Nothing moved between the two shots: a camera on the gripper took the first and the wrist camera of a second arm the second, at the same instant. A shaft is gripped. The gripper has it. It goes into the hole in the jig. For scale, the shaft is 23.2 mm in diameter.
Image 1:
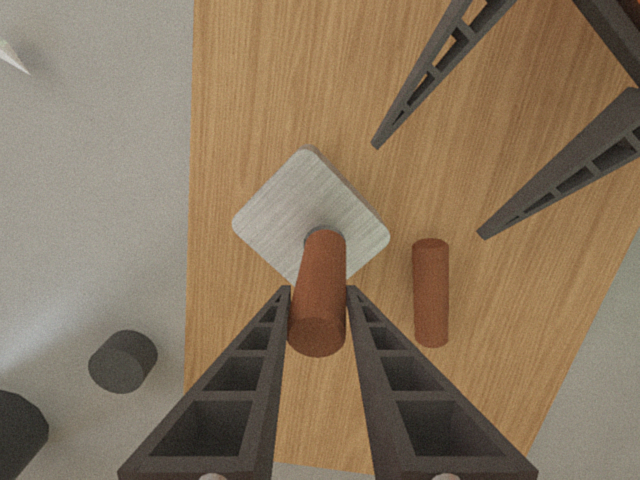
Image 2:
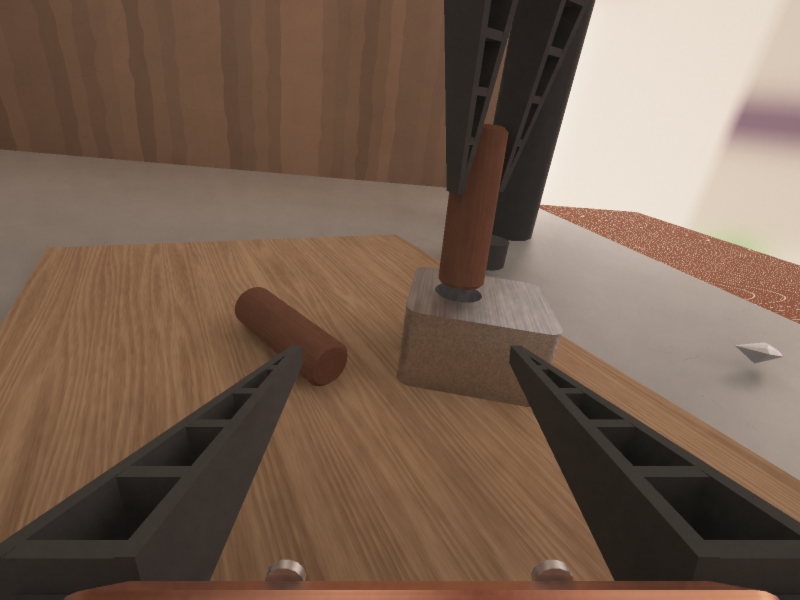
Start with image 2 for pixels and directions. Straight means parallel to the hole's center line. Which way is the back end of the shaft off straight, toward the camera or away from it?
Away from the camera, by 6.6°.
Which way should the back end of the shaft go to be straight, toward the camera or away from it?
Toward the camera, by 6.6°.
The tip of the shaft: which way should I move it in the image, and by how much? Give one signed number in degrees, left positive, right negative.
2.7°
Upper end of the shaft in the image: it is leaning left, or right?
left
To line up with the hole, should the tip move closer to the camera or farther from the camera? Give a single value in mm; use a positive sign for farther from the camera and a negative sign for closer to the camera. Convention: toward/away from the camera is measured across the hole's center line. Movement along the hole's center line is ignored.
1.0
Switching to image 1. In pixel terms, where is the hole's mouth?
(324, 245)
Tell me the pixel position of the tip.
(325, 246)
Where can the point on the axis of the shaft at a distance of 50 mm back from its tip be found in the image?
(319, 298)
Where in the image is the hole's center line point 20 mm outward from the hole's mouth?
(324, 258)
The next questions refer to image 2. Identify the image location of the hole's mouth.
(458, 292)
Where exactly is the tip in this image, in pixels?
(460, 284)
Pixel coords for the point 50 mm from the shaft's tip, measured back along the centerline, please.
(475, 183)
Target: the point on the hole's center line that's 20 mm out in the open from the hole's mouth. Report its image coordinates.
(465, 255)
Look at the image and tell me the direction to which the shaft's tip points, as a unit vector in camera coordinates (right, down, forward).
[-0.09, 0.95, 0.30]
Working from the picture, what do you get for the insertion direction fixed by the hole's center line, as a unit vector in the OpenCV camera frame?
[-0.12, 0.90, 0.42]
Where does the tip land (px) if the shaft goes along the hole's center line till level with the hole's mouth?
(458, 293)
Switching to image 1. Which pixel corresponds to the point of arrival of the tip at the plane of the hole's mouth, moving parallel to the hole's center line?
(325, 243)
